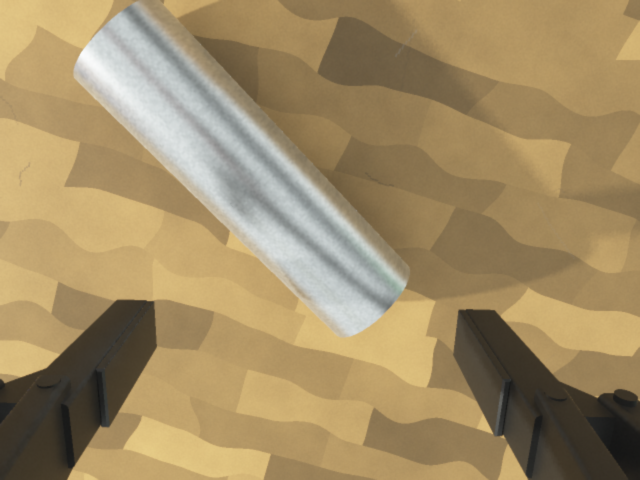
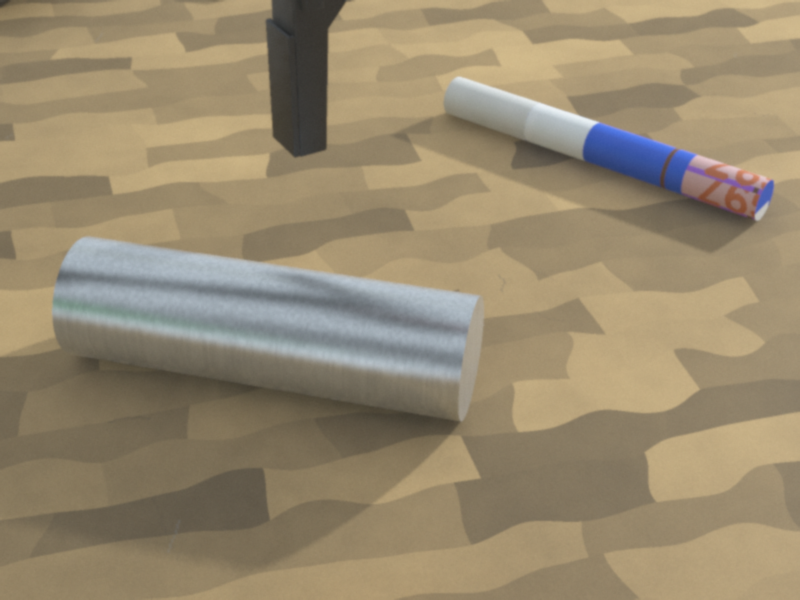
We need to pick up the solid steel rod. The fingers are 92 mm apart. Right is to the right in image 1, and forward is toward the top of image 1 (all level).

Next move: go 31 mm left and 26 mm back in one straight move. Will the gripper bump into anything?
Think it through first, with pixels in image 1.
Path of the gripper's tip: (306, 328) to (210, 402)
Height above the table: 53 mm to 53 mm
Nothing is in the way.
Answer: No
